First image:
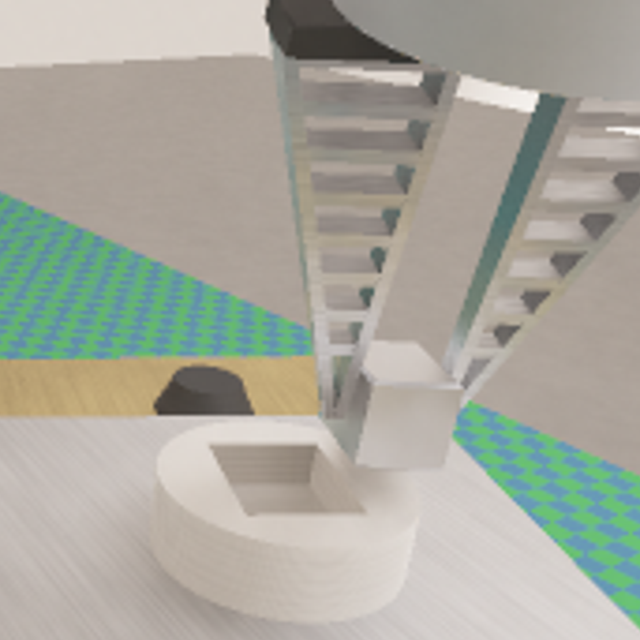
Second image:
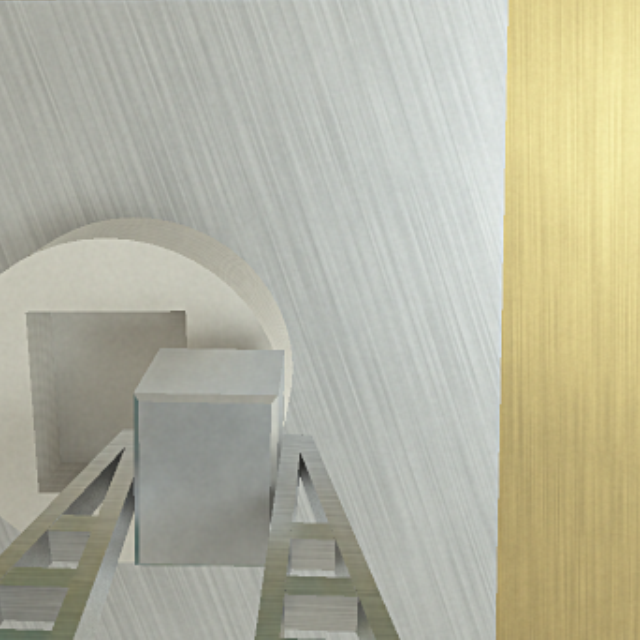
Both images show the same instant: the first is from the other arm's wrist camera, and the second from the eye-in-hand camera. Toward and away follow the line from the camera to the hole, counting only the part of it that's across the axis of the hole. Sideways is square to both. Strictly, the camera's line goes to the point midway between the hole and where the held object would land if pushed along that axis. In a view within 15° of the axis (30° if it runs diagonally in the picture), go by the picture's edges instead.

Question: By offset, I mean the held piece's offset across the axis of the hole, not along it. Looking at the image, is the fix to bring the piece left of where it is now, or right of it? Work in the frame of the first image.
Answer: The fix is to bring it left.

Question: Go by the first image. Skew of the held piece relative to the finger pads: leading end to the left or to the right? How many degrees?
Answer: Left, 2°

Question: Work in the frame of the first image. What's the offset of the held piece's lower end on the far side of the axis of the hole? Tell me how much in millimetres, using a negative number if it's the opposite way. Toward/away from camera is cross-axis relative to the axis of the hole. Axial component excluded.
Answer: 8.8

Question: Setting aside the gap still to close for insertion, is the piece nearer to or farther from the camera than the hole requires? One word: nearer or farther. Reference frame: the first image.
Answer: farther

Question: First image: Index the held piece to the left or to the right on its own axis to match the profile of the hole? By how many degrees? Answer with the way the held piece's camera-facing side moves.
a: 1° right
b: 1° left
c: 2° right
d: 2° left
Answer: c

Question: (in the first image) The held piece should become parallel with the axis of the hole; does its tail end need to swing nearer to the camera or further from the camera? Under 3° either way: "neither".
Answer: neither

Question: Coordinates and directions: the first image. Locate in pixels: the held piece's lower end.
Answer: (377,445)

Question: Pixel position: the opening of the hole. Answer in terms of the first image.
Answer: (283,477)

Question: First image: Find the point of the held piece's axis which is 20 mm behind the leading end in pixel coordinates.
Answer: (396,365)

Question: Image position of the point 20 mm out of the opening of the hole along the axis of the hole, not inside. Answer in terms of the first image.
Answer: (297,399)

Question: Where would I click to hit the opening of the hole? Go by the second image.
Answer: (110,403)

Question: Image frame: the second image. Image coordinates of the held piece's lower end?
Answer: (222,423)

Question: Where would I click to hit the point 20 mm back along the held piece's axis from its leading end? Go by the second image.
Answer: (205,480)

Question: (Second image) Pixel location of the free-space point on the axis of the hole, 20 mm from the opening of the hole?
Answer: (73,456)

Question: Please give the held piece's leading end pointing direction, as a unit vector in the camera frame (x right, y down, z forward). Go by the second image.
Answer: [-0.03, -0.14, 0.99]

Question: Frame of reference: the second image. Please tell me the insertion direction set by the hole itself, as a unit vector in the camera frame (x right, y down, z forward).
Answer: [0.01, -0.16, 0.99]

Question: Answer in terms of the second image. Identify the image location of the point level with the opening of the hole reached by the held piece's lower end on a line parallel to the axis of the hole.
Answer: (229,402)

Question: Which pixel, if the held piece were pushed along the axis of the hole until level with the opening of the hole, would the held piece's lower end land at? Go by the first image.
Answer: (370,476)

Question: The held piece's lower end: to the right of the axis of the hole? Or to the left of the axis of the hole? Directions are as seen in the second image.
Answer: Right

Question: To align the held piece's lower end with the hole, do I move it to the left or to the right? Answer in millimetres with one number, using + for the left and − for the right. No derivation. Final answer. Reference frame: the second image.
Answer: 18.5
